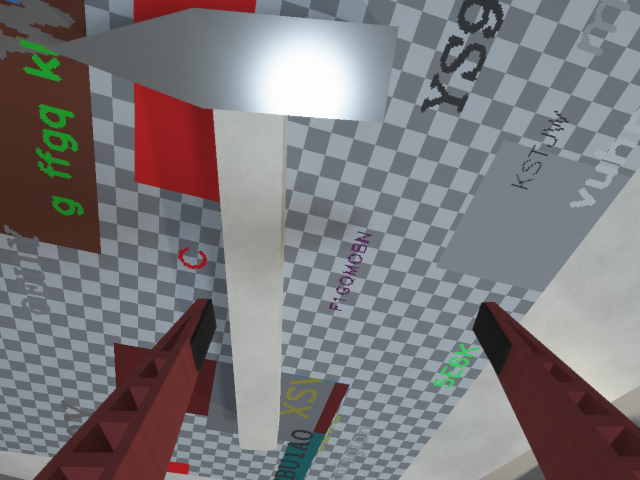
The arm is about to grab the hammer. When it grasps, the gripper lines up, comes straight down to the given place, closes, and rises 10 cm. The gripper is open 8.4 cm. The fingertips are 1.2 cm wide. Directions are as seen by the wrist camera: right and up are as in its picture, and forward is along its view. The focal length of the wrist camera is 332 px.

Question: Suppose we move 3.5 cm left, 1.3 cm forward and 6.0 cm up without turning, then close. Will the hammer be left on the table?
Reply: No

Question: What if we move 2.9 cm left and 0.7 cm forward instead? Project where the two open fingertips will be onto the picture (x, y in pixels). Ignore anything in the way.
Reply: (136, 308) and (383, 311)

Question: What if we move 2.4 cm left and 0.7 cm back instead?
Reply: (125, 317) and (405, 320)
